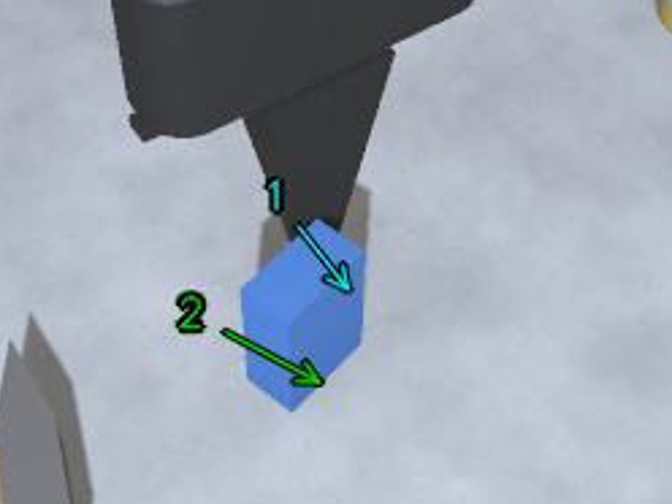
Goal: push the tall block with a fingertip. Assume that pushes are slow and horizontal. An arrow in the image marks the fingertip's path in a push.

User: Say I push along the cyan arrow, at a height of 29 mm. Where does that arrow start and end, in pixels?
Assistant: From (297, 225) to (347, 288)

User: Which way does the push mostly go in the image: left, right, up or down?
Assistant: down

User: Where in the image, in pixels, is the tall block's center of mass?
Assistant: (304, 317)

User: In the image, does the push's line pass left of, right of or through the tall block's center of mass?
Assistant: Right of it

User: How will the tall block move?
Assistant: It slides, and turns clockwise by about 45° (seen from above).
